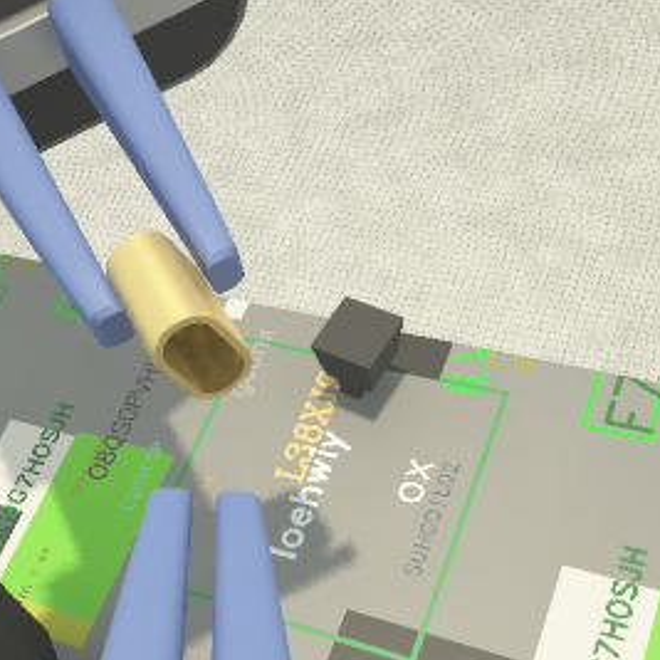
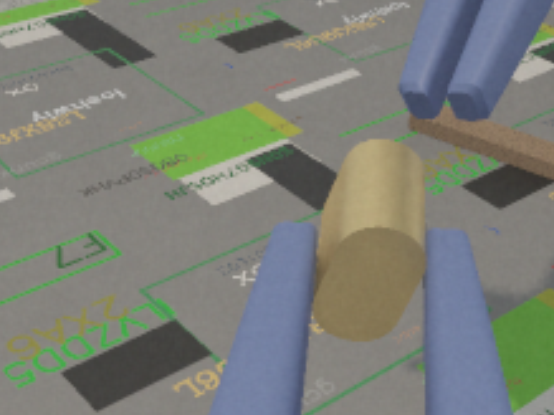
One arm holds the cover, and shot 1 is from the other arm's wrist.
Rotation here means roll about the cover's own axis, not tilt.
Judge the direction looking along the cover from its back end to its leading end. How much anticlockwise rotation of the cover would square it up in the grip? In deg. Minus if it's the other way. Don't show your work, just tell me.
18.9
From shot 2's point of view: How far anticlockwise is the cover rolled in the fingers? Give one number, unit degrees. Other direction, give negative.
-18.9
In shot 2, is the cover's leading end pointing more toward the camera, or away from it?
away
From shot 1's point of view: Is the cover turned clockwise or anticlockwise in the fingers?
anticlockwise
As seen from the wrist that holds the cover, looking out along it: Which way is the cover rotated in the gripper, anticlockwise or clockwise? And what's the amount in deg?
clockwise, 18.9 deg
